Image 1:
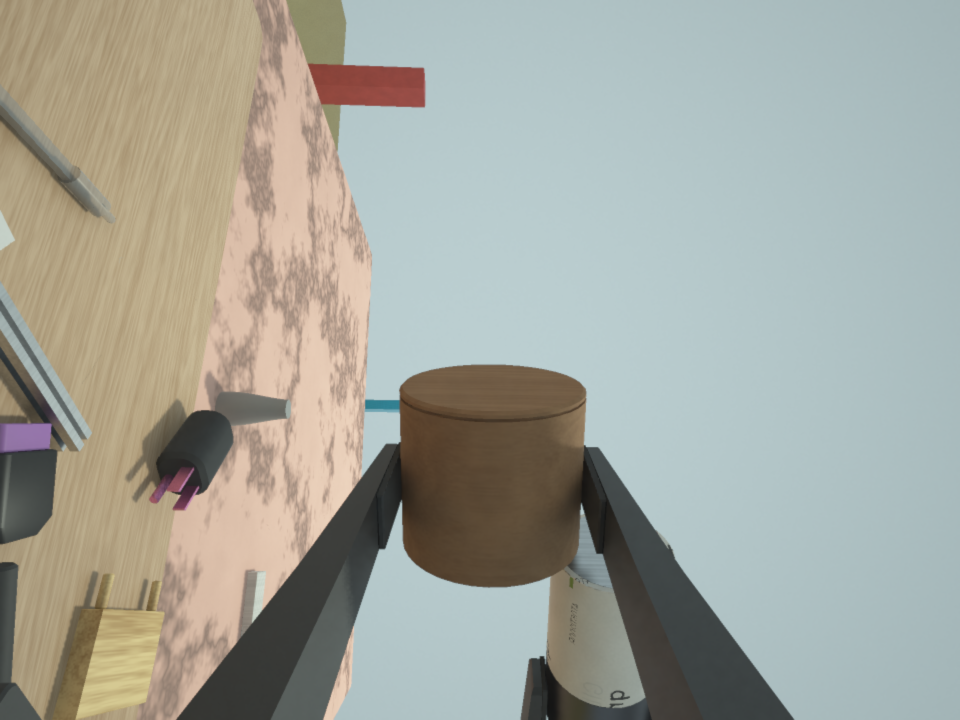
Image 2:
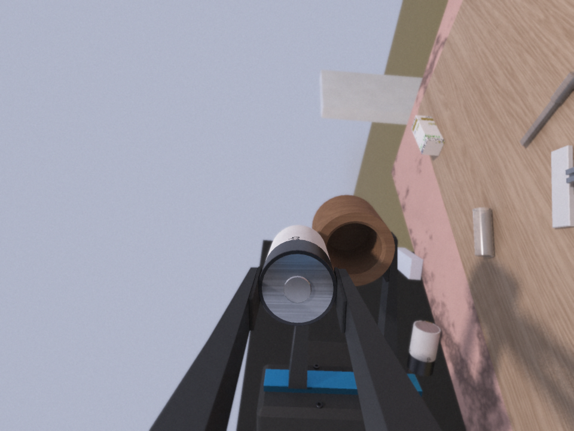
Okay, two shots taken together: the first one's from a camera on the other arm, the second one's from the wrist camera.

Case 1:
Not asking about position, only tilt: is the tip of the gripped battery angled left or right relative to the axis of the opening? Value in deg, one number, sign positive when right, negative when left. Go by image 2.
-2
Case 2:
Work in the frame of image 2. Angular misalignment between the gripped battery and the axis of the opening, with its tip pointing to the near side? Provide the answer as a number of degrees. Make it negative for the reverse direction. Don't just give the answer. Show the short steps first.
Tip at (298, 252)
50 mm back along its center line: (297, 280)
If it were straight, that would be at (298, 297)
The difference has a component of 16.1 px to the near side
At about 1.99 px/mm, that's 16.1 / 1.99 = 8.1 mm
Its rear end leans asin(8.1 / 50) = 9° that way, so its tip points to the far side
So: -9
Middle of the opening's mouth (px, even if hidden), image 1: (490, 534)
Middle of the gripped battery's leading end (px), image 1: (612, 548)
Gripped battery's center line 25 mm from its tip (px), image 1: (605, 617)
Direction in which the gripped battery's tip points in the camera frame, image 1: [0.00, -0.93, -0.37]
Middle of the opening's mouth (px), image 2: (354, 250)
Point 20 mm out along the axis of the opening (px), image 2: (360, 265)
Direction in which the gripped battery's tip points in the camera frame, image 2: [0.04, -0.14, 0.99]
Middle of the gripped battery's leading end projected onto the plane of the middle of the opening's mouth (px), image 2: (298, 250)
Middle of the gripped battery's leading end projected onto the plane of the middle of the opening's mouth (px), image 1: (613, 538)
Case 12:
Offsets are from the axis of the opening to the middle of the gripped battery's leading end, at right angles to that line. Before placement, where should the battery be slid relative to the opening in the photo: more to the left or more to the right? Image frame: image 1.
It should be slid more to the left.
